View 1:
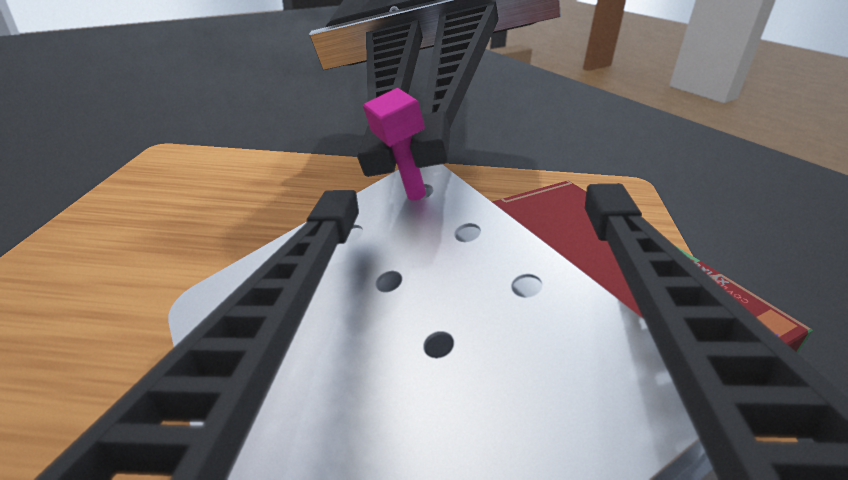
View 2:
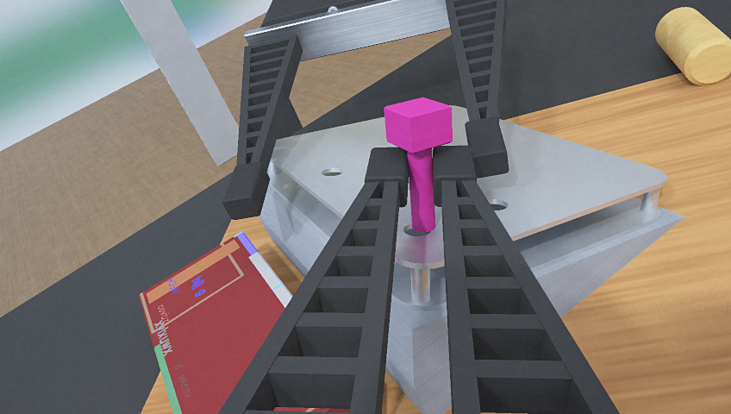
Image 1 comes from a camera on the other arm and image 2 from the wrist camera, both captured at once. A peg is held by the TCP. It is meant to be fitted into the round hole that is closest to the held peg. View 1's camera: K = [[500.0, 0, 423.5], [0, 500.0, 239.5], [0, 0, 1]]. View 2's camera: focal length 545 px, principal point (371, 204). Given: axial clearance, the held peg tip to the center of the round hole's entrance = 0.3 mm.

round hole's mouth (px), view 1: (422, 191)
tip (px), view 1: (416, 194)
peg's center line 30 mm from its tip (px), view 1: (394, 117)
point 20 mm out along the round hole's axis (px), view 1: (406, 143)
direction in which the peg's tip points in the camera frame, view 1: [0.22, 0.71, 0.67]
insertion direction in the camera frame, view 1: [0.25, 0.70, 0.67]
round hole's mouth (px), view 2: (417, 229)
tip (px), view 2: (423, 226)
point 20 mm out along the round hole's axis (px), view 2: (416, 163)
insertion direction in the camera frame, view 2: [0.06, 0.91, 0.42]
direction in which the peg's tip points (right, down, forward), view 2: [0.09, 0.90, 0.43]
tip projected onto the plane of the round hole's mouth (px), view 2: (423, 227)
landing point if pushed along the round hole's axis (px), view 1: (416, 194)
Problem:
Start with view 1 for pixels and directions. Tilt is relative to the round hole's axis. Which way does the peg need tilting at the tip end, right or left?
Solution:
Right
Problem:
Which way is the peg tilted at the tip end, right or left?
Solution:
Left
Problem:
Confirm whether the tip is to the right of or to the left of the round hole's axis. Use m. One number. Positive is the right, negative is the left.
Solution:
-0.002
